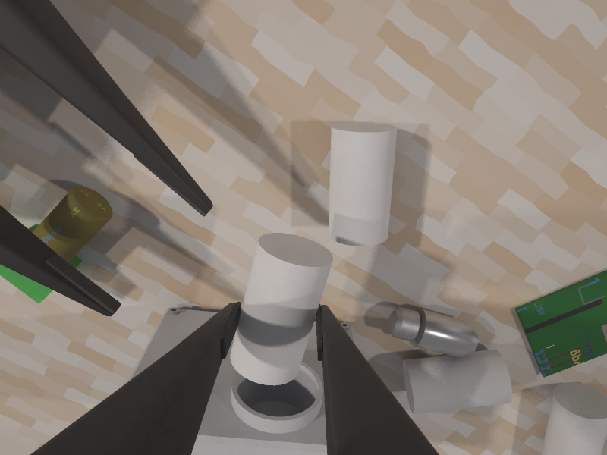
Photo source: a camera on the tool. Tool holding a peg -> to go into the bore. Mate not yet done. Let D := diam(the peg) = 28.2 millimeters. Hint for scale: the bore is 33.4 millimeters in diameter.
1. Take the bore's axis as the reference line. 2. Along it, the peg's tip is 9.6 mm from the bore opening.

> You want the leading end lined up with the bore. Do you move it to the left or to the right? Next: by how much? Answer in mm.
Right, 6.1 mm
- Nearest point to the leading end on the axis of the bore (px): (279, 365)
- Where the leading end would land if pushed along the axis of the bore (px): (263, 379)
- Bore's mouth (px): (277, 384)
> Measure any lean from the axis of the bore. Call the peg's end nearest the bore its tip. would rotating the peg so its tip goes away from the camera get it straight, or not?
yes
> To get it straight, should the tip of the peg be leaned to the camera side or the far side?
Lean it 2° to the far side.
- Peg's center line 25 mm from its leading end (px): (279, 307)
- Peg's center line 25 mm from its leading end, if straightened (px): (269, 307)
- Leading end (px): (264, 360)
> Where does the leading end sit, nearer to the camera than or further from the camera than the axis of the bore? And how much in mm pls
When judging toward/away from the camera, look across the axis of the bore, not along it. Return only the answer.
Further, 2.3 mm
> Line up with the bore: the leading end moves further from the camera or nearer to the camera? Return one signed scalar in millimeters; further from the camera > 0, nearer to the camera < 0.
-2.3
